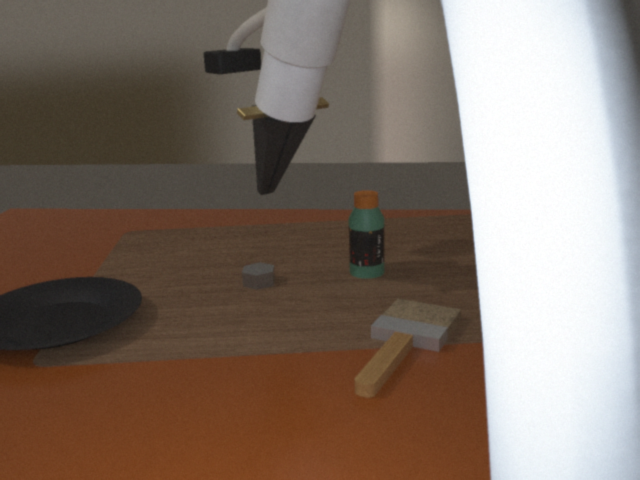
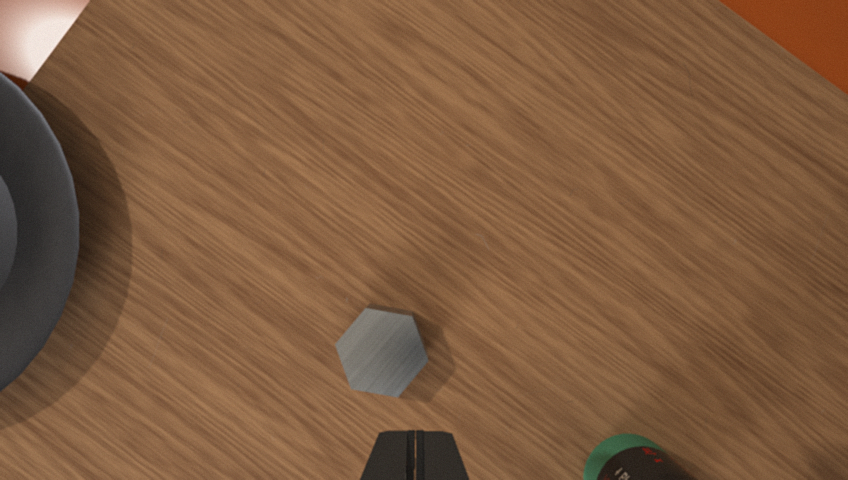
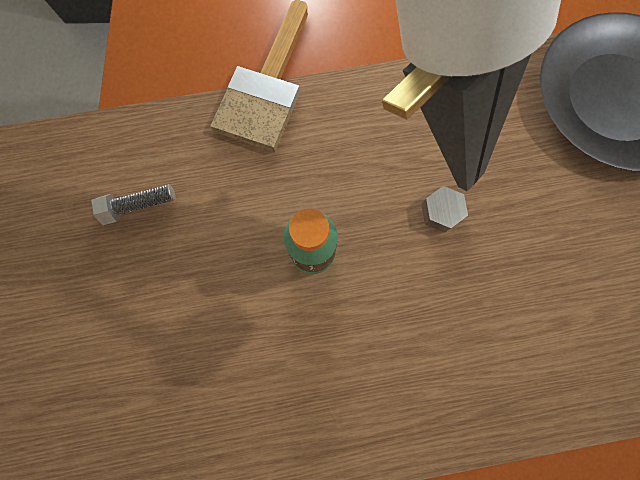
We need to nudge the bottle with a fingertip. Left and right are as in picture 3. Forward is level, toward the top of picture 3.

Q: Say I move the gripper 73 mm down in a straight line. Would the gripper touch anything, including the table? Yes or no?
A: No
